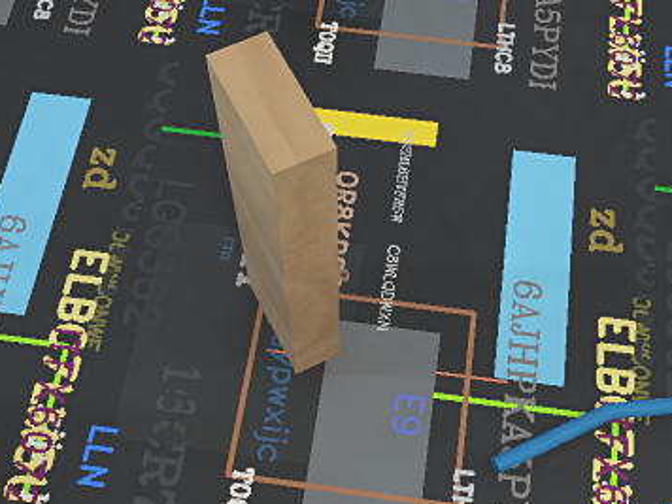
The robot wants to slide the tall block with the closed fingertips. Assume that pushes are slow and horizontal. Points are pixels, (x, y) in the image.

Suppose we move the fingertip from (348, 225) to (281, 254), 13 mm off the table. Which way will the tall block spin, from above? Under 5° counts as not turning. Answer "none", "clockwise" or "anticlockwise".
anticlockwise
